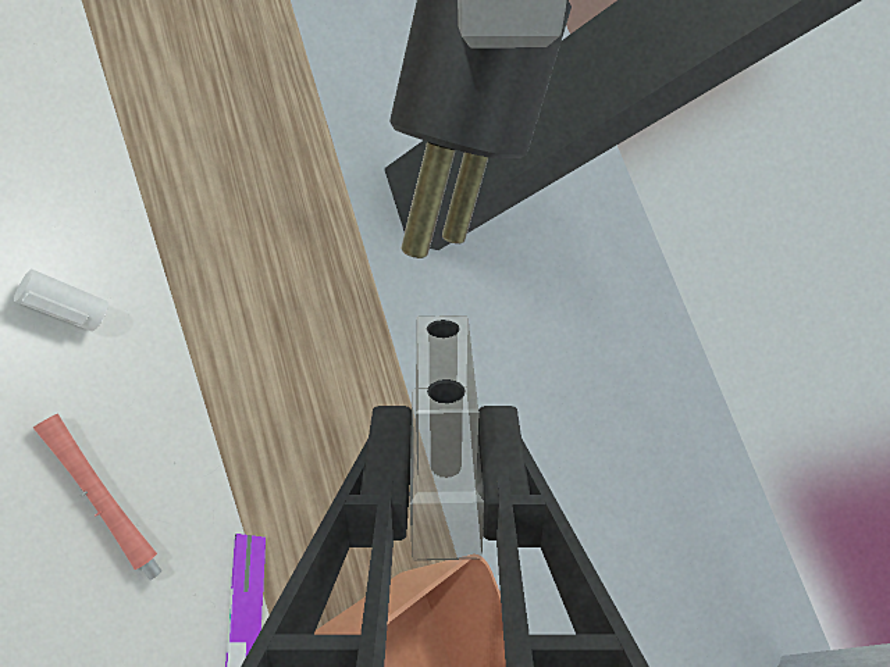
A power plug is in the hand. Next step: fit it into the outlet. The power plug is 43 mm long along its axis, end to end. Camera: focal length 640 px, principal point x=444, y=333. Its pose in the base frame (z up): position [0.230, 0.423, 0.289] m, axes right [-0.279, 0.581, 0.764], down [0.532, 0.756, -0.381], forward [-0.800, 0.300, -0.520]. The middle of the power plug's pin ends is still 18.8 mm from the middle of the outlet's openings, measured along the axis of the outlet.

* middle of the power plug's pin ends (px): x=434, y=247
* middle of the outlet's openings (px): x=444, y=357
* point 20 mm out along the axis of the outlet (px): x=444, y=257
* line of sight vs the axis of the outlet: 54°
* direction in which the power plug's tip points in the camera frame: [-0.26, 0.90, 0.34]
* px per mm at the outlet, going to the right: 5.6
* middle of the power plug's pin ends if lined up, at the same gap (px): x=444, y=264
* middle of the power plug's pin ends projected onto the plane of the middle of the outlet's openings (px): x=435, y=338
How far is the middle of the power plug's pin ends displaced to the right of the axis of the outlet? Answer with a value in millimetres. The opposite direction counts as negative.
-1.6
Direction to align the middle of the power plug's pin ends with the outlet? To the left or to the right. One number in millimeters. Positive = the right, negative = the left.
1.6
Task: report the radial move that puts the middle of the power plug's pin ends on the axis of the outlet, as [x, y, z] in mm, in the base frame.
[5.5, 2.0, 2.7]
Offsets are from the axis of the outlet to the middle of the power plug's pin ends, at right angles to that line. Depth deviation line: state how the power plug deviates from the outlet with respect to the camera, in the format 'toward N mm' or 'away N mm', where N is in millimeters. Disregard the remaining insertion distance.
away 6.2 mm
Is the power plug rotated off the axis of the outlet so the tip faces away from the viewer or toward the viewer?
toward
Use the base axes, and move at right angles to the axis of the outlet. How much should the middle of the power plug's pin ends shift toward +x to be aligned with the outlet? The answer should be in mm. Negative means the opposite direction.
5.5
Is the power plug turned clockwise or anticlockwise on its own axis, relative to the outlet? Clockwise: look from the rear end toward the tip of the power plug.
clockwise
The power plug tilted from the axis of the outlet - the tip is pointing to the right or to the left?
left
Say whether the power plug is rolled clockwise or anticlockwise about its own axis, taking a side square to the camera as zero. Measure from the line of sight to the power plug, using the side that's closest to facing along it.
clockwise
